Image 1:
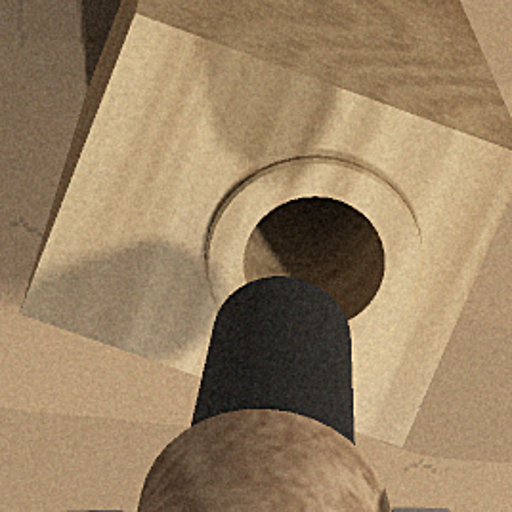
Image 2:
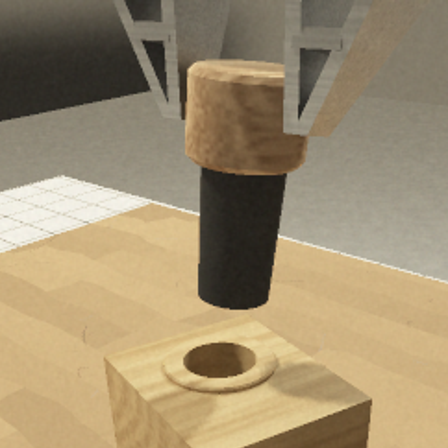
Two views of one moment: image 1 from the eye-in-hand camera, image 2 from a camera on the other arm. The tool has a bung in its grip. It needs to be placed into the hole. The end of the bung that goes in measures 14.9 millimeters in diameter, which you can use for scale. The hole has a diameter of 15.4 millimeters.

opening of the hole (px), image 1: (314, 263)
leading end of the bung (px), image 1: (281, 338)
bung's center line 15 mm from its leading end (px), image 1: (272, 435)
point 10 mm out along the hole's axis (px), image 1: (317, 308)
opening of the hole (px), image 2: (219, 359)
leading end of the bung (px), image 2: (233, 295)
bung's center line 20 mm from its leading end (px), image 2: (242, 189)
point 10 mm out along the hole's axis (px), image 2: (218, 315)
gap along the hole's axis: 15.3 mm
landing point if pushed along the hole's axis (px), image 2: (234, 364)
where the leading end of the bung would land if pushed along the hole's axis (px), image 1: (279, 265)
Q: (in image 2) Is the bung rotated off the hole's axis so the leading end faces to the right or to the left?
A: left
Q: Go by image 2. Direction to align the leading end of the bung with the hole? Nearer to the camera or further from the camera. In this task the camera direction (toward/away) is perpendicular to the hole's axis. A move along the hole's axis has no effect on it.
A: further
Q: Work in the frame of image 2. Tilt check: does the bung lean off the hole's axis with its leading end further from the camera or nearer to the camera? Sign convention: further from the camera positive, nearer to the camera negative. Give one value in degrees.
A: -1
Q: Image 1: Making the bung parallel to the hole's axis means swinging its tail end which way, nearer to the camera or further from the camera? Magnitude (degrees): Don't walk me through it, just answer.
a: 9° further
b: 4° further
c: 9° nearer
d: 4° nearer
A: d
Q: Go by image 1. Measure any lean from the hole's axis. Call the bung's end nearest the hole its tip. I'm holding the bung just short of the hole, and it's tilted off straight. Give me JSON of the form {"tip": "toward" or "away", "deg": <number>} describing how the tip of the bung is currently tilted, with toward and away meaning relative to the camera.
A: {"tip": "toward", "deg": 4}
